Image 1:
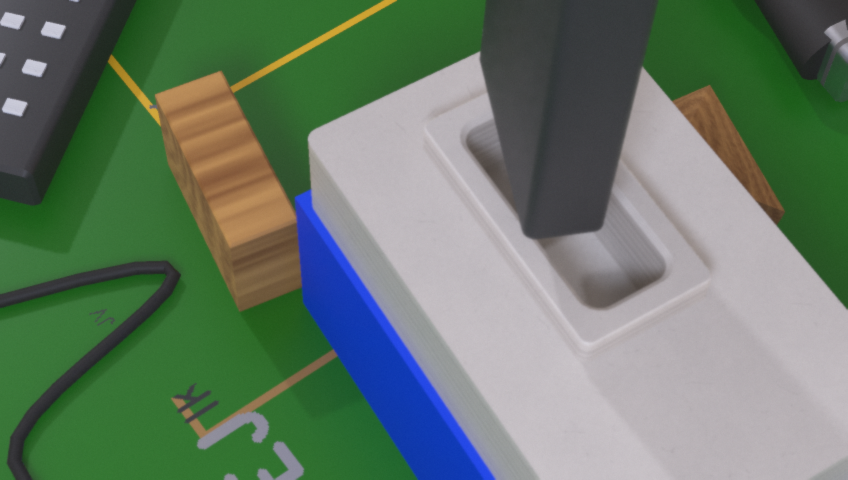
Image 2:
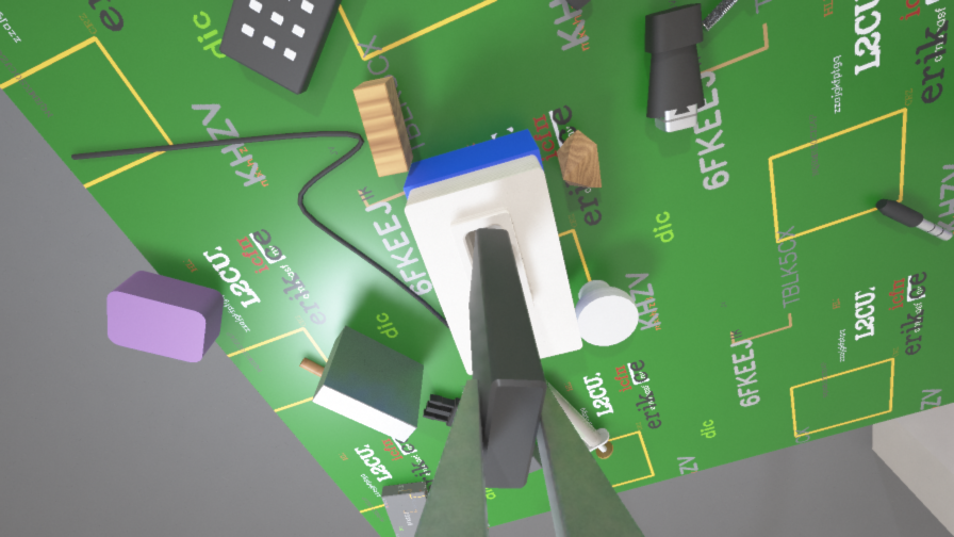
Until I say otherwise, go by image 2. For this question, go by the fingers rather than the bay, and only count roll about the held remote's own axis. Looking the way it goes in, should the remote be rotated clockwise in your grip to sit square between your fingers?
No
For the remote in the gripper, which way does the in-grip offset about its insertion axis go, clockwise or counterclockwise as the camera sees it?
clockwise
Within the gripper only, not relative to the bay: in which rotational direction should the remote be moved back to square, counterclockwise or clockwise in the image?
Counterclockwise
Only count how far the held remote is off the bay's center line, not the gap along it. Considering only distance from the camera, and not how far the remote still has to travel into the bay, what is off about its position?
It is too close to the camera
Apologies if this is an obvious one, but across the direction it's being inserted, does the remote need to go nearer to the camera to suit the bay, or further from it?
further
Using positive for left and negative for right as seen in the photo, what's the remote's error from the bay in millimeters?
+3.1 mm
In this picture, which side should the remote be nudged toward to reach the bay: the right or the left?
It should be nudged toward the right.
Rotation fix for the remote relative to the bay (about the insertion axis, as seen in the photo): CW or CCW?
CCW
